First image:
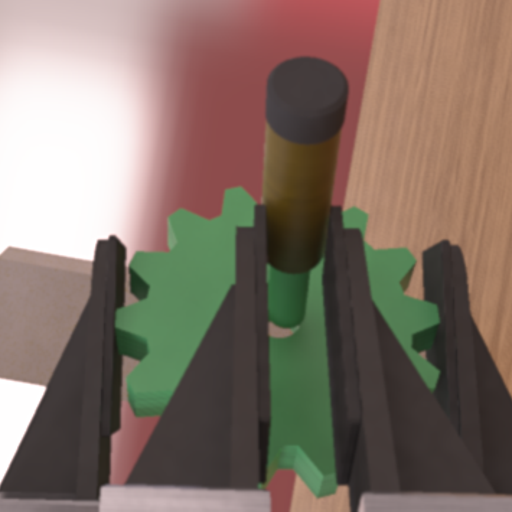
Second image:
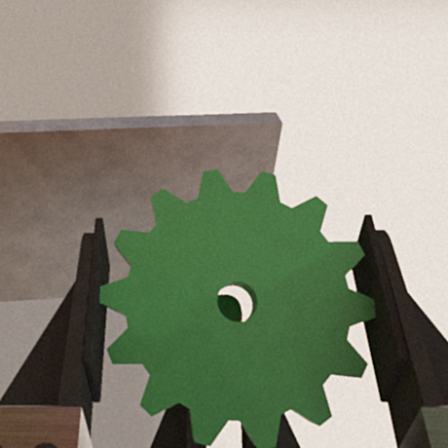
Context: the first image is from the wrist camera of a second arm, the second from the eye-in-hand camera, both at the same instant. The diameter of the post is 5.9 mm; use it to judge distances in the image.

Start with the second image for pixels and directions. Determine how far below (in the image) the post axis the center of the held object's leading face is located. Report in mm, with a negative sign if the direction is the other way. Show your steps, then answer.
Leading end at [232, 305], post at [226, 309]
Gap along the axis ≈ 2.5 mm
Pushed straight on, it lands at [232, 306]
Its miss has a component of 3.3 px up in the image
Scale that way ≈ 5.19 px/mm
Offset = 3.3 / 5.19 = 0.6 mm
Answer: -0.6

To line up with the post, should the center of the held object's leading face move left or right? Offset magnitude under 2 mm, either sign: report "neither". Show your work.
Leading end at [232, 305], post at [226, 309]
Gap along the axis ≈ 2.5 mm
Pushed straight on, it lands at [232, 306]
Its miss has a component of 5.6 px right
Scale that way ≈ 5.1 px/mm
Offset = 5.6 / 5.1 = 1.1 mm
Answer: neither

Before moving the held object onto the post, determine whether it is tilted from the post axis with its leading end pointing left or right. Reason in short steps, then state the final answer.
Leading end at [232, 305]
10 mm back along its center line: [238, 300]
If it were straight, that would be at [236, 300]
The difference has a component of 1.7 px right
At about 5.6 px/mm, that's 1.7 / 5.6 = 0.3 mm
Its tail end leans asin(0.3 / 10) = 2° that way, so its leading end points left
Answer: left
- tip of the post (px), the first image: [286, 311]
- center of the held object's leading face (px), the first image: [277, 316]
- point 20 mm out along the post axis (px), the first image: [280, 372]
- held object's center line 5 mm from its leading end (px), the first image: [275, 332]
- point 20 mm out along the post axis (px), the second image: [233, 300]
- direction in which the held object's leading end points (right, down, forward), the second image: [0.02, 0.28, 0.96]
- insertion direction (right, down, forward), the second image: [0.05, 0.28, 0.96]
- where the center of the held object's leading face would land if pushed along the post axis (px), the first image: [278, 307]
